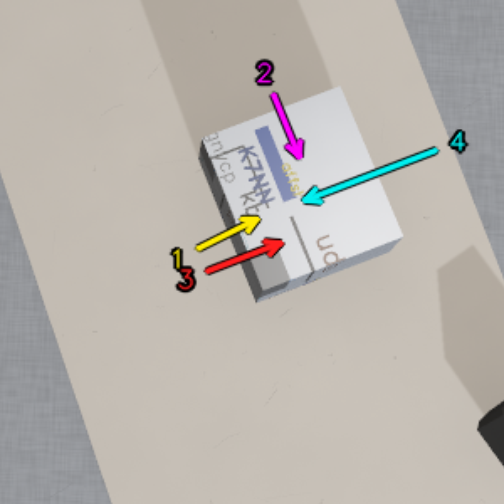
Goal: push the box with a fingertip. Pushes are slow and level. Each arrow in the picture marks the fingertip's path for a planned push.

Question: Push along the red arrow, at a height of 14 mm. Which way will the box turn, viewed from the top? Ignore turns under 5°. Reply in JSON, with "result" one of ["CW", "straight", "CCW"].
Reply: {"result": "CCW"}
